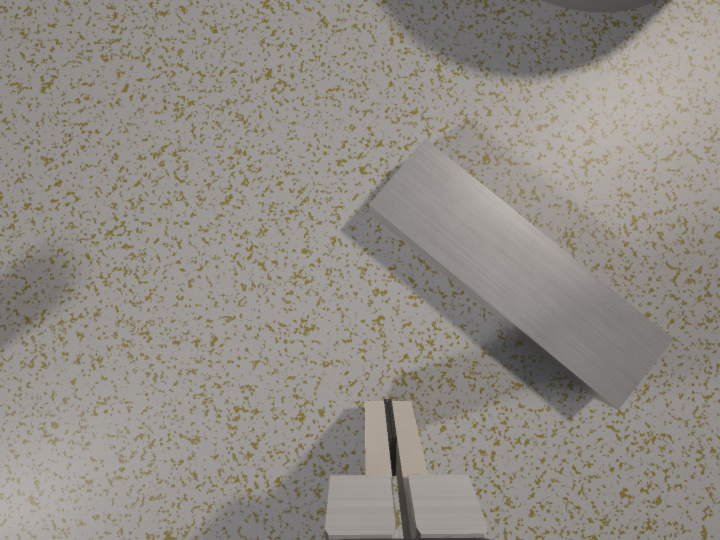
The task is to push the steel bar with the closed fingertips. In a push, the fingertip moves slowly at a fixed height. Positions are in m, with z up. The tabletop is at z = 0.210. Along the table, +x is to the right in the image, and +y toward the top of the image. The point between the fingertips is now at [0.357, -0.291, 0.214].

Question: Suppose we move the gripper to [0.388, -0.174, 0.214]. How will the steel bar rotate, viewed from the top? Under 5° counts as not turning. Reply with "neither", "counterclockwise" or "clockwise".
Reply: clockwise
